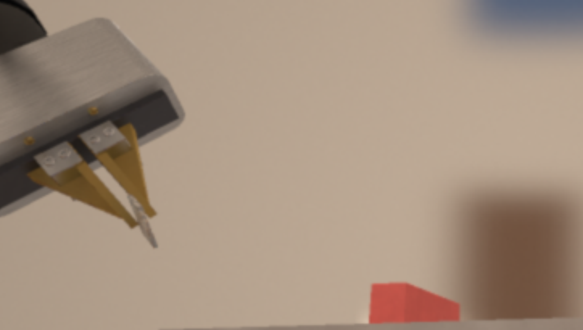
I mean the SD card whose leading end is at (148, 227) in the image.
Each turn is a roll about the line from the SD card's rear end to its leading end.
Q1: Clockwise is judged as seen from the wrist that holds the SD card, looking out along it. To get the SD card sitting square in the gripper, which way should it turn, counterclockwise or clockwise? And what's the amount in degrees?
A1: 16° clockwise

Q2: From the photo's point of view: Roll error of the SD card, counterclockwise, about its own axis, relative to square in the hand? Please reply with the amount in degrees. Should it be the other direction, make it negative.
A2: -16

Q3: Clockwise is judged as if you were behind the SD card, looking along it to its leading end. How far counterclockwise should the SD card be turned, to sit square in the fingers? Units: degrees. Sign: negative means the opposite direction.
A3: -16

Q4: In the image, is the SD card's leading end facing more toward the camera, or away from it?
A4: Toward

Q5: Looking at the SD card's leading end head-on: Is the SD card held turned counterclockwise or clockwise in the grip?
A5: Clockwise
